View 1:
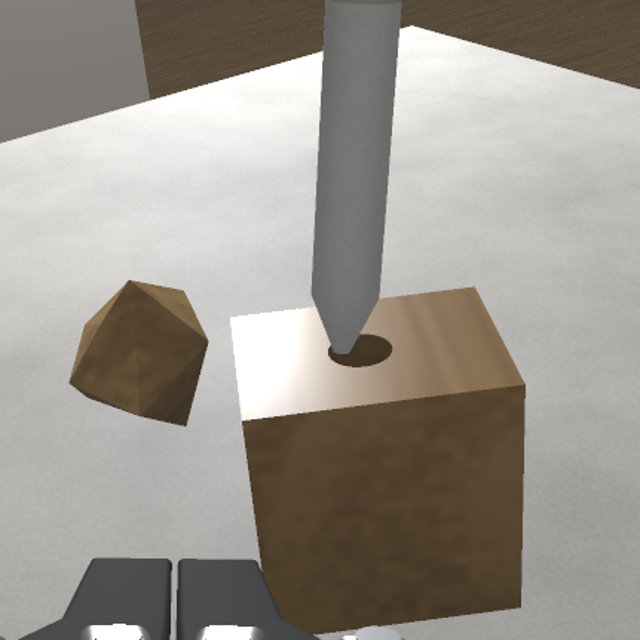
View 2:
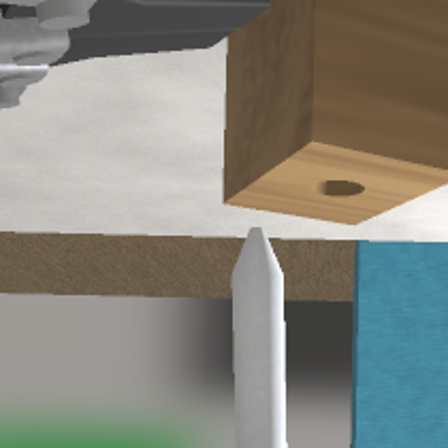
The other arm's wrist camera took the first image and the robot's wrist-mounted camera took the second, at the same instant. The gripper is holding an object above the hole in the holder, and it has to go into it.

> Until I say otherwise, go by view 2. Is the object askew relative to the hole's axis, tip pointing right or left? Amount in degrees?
left, 2 degrees

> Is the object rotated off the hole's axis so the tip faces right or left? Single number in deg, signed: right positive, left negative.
-2
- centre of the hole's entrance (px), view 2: (338, 188)

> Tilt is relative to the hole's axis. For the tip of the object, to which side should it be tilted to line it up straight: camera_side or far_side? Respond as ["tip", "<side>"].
["tip", "far_side"]

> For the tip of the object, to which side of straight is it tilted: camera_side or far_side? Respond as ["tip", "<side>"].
["tip", "camera_side"]
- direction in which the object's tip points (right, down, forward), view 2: [-0.01, -0.99, -0.13]
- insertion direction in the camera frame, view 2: [0.02, -1.00, 0.05]
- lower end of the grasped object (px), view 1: (341, 350)

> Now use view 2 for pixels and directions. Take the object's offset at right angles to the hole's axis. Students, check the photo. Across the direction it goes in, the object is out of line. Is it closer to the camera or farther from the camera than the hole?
Closer

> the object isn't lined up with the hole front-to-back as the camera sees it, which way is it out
forward, toward the camera
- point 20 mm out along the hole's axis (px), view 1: (351, 219)
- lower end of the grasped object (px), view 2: (256, 228)

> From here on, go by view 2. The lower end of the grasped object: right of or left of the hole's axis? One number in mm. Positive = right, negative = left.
-13.3

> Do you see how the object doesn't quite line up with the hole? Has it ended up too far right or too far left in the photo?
It's ended up too far left.
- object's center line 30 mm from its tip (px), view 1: (357, 106)
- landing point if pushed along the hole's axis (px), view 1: (346, 419)
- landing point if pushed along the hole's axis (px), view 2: (258, 164)
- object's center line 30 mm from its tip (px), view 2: (260, 415)
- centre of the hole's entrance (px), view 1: (360, 350)
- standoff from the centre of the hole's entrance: 10.3 mm
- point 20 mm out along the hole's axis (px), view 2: (336, 303)

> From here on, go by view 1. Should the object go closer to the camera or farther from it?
Farther

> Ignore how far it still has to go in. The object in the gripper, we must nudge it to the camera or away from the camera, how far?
Away from the camera, 17.1 mm.
